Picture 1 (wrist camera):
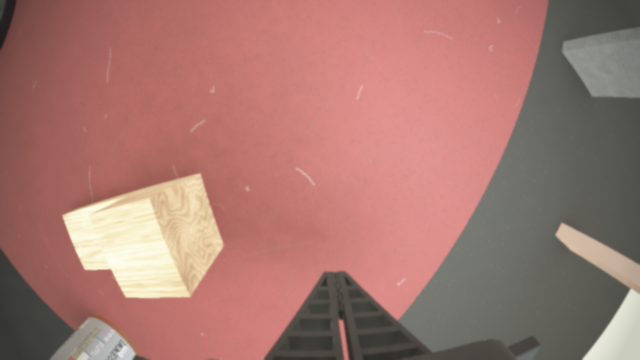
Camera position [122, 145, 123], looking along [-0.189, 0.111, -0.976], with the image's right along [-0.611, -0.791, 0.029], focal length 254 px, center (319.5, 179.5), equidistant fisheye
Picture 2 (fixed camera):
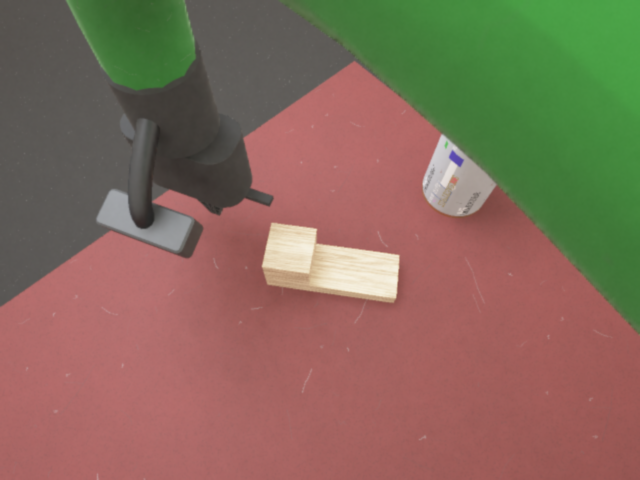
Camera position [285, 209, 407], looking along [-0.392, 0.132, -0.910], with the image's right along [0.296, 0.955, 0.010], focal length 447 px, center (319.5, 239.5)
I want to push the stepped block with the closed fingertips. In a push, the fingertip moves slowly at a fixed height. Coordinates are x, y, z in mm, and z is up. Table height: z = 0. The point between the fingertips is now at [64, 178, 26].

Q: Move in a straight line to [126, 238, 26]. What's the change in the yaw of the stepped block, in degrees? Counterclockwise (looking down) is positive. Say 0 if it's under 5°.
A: 0

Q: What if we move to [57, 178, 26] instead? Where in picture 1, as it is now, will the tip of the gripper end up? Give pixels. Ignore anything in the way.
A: [343, 285]

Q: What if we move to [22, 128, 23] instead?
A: [456, 265]
